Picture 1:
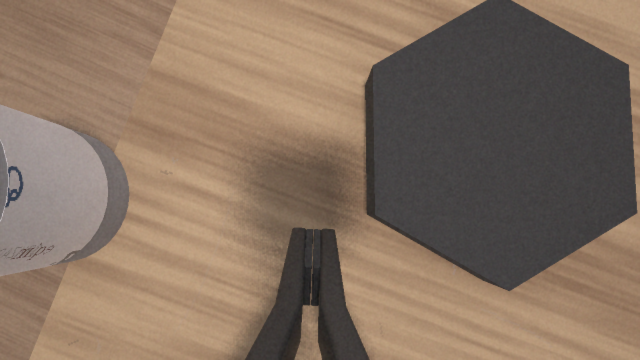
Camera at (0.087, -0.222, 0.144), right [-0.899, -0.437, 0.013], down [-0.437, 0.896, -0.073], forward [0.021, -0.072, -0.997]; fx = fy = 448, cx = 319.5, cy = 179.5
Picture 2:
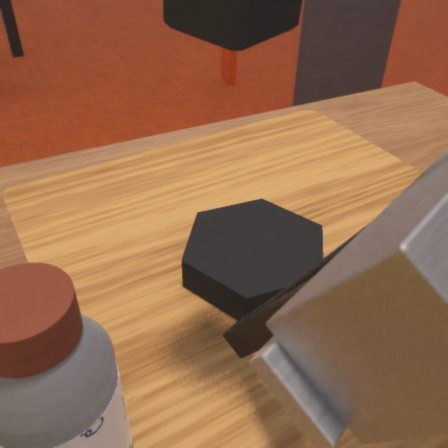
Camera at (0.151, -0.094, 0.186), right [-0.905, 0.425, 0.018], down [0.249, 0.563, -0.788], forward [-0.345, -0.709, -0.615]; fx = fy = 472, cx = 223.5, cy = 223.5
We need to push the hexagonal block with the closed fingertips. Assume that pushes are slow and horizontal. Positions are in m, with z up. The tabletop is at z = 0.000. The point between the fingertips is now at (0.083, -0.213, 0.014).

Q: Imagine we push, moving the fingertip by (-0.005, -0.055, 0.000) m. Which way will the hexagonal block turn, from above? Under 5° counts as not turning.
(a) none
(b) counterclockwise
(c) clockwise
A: c
